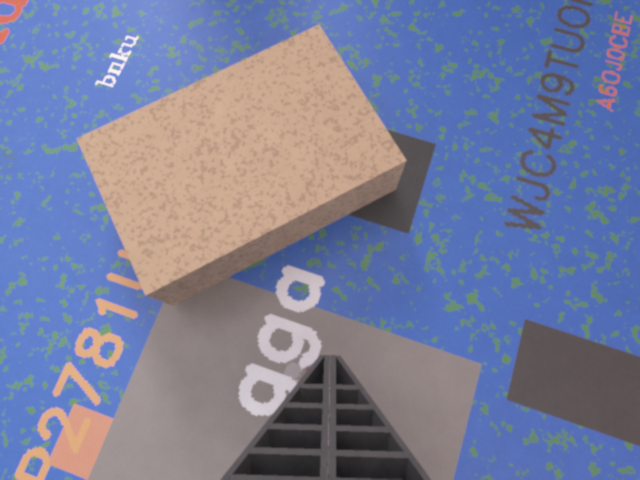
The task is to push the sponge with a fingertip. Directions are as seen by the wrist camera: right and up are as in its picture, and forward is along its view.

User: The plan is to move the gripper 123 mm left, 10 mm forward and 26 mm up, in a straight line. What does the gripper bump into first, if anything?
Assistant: Nothing
